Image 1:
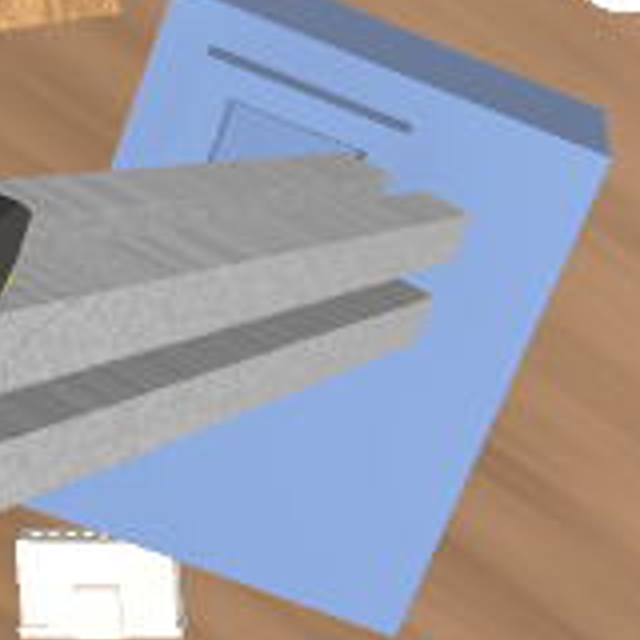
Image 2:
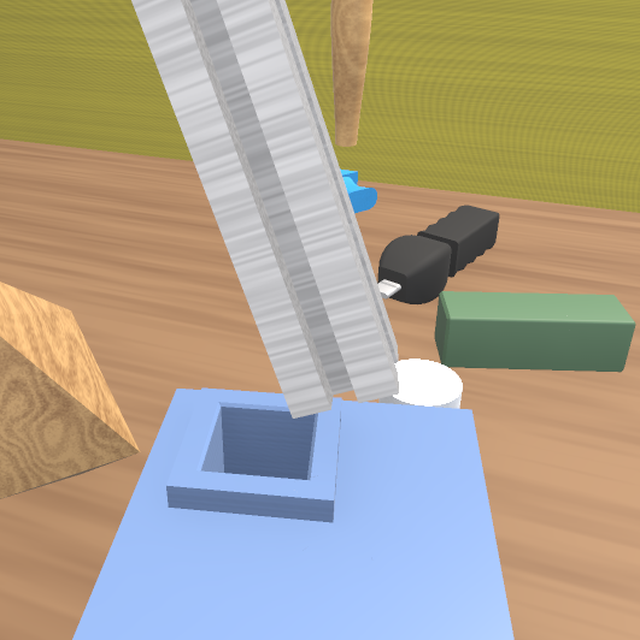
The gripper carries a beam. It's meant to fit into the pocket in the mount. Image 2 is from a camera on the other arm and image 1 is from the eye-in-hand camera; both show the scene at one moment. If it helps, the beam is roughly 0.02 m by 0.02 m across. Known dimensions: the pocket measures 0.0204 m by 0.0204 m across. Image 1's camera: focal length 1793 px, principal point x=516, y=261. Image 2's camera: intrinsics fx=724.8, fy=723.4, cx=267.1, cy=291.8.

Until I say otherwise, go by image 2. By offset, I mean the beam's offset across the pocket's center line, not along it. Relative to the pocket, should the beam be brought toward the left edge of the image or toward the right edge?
It should be brought toward the left edge.
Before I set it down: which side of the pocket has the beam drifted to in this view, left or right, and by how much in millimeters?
Right, 16.9 millimeters
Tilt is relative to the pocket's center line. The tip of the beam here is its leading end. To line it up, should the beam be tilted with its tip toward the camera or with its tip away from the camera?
Tilt it 9° with its tip away from the camera.
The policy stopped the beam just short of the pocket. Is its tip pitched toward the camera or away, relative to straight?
Its tip is pitched toward the camera.
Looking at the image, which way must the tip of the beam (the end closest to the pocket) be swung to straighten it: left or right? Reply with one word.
left
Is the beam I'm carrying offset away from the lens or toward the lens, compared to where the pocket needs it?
It's offset away from the lens.
